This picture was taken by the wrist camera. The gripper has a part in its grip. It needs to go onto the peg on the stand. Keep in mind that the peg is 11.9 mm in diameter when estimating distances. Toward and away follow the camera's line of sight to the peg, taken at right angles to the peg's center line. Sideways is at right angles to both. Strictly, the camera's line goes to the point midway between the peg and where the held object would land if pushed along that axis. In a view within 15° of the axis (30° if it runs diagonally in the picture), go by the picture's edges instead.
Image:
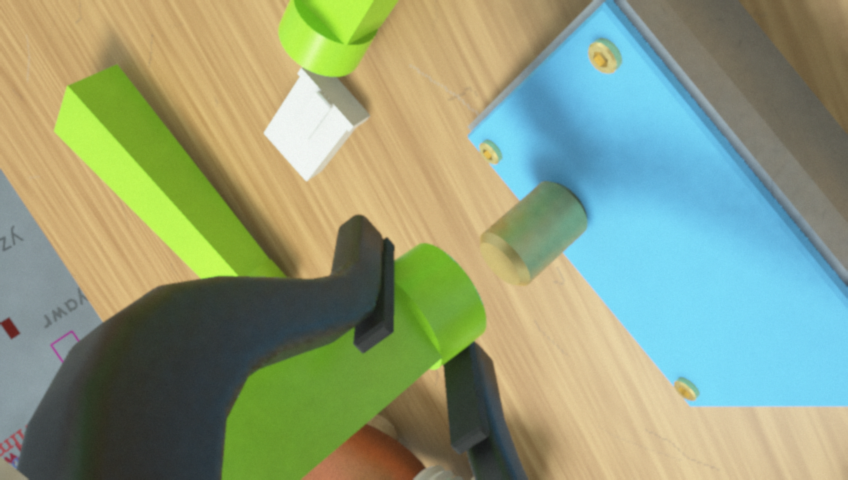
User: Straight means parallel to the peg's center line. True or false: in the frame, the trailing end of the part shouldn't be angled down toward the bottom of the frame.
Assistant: False
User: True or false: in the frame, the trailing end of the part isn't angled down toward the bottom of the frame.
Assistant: True
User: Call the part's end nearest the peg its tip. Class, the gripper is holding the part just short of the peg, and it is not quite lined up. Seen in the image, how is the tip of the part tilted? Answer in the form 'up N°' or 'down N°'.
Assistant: down 5.6°
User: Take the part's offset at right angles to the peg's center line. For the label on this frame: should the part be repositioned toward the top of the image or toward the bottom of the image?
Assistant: Bottom
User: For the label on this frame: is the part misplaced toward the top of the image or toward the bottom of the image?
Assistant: Top
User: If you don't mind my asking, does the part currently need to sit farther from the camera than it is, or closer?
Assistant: farther
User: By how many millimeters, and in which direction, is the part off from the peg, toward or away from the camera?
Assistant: 10 mm toward the camera
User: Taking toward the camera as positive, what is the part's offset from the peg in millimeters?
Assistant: 10 mm
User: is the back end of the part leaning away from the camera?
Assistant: no
